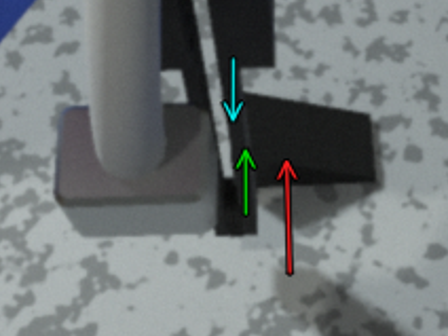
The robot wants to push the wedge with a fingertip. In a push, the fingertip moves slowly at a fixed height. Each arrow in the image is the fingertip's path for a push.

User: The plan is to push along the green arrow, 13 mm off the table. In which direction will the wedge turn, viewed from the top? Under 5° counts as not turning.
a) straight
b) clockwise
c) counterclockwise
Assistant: b
